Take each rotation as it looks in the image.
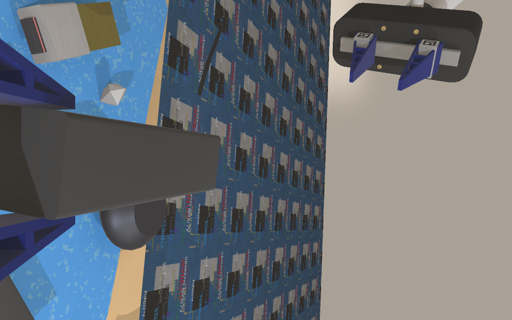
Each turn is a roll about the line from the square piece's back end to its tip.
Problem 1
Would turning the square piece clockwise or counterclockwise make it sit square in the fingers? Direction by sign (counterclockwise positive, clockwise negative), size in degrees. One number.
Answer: 7
